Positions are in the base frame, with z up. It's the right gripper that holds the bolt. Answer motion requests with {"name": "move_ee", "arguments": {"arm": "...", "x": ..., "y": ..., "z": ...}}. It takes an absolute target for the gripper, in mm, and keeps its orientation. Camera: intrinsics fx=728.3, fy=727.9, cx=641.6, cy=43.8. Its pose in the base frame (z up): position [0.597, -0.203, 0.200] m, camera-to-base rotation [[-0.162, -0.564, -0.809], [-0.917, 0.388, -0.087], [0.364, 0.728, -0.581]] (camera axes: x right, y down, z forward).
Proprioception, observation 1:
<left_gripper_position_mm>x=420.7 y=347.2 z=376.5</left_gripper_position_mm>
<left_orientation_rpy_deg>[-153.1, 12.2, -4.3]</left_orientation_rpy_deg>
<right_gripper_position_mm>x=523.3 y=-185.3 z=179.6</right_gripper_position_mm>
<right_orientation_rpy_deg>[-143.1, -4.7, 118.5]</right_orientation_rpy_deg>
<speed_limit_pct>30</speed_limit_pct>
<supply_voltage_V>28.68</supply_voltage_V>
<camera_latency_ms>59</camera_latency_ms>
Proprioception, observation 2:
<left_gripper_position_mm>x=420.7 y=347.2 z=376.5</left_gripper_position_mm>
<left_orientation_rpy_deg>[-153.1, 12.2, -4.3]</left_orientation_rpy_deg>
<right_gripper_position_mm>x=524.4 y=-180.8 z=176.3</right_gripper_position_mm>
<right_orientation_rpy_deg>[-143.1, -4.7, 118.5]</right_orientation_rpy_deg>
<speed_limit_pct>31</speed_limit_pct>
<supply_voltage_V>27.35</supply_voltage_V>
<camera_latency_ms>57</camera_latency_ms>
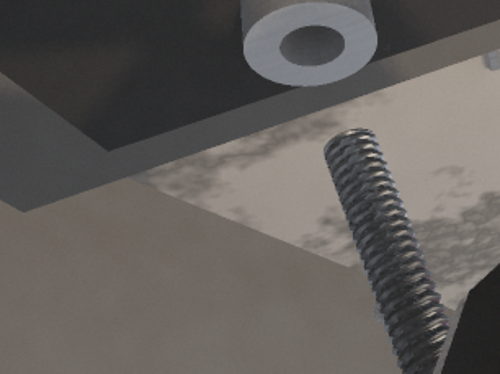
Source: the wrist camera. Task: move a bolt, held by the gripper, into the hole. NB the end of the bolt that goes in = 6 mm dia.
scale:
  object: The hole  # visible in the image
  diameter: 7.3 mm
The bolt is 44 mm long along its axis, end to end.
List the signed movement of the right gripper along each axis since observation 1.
x=1.1 y=4.5 z=-3.3
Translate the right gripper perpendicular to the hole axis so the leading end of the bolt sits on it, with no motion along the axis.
{"name": "move_ee", "arguments": {"arm": "right", "x": 527.1, "y": -179.4, "z": 176.3}}
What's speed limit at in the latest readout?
31%
